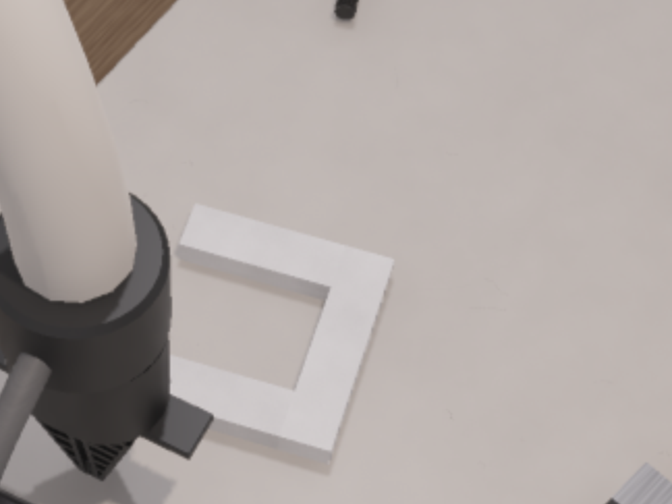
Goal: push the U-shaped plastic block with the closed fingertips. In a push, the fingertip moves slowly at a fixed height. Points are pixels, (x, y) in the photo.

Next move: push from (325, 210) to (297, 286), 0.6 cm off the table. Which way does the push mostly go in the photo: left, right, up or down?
down

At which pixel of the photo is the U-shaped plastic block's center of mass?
(277, 335)

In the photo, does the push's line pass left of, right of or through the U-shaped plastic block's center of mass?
Through it

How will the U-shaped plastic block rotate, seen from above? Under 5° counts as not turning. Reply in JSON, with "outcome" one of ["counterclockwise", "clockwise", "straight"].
{"outcome": "straight"}
